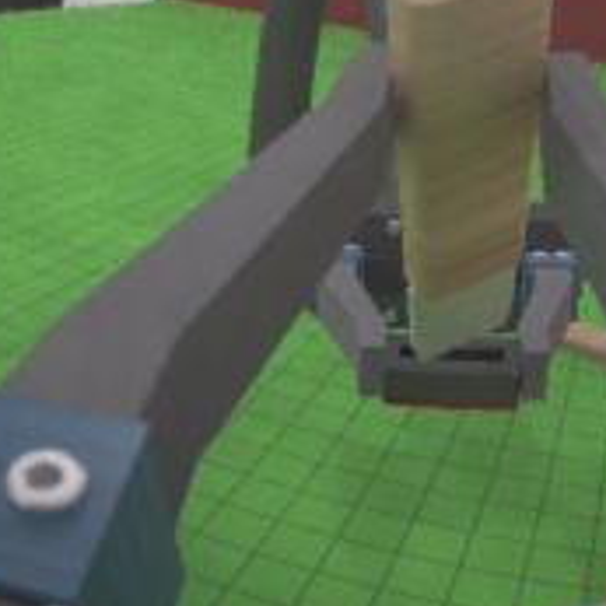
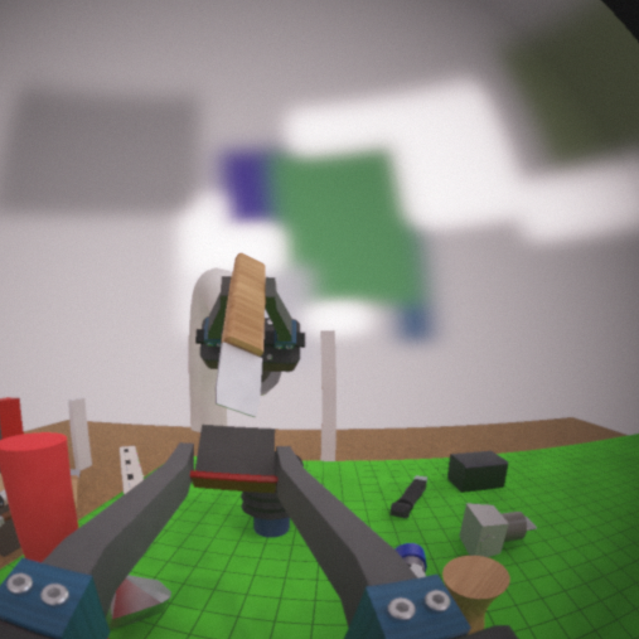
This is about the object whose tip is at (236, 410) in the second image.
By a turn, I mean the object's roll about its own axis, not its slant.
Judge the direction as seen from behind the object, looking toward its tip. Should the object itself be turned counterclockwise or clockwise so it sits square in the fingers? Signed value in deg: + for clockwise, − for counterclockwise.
31
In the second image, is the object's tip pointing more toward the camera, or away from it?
toward
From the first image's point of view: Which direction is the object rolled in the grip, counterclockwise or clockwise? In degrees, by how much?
31 degrees counterclockwise
